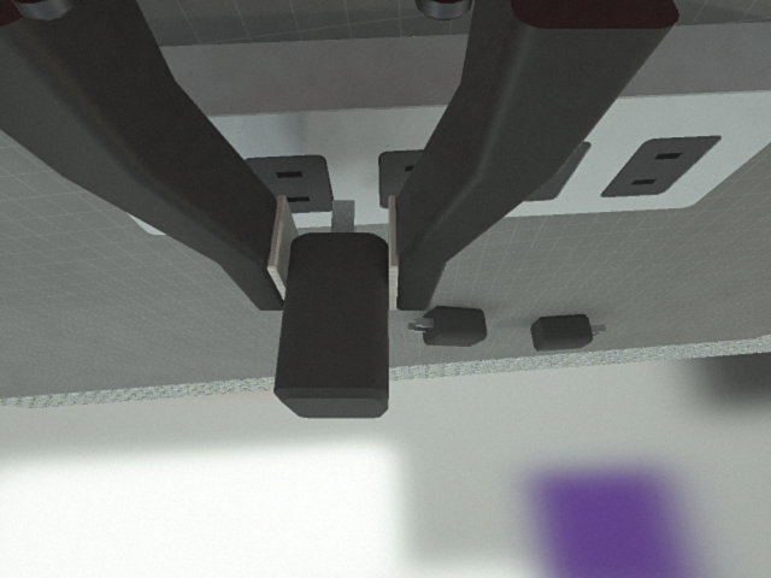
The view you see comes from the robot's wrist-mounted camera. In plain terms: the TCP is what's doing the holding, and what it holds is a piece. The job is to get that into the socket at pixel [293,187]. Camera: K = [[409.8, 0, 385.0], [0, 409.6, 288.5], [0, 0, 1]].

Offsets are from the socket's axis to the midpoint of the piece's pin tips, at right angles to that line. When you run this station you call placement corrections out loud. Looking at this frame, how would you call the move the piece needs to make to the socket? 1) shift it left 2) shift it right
1
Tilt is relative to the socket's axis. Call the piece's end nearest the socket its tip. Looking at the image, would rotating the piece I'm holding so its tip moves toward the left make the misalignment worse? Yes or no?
No
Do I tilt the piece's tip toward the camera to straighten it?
Yes.
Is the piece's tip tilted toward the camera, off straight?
No.
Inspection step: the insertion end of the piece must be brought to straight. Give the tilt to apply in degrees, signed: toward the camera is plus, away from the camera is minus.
3°
